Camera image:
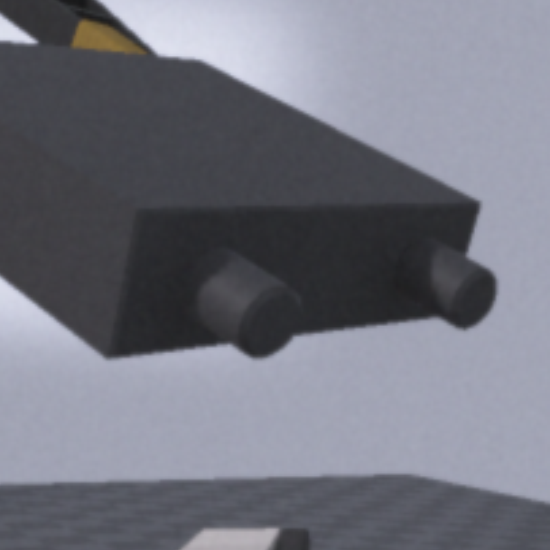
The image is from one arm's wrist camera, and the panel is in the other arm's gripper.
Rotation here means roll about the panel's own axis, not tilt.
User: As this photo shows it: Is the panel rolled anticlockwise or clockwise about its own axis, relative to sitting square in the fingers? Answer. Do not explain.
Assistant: anticlockwise
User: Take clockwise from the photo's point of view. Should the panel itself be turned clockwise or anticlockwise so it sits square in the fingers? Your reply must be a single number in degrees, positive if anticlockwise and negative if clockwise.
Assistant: -7.3
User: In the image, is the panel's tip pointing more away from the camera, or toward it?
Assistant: toward
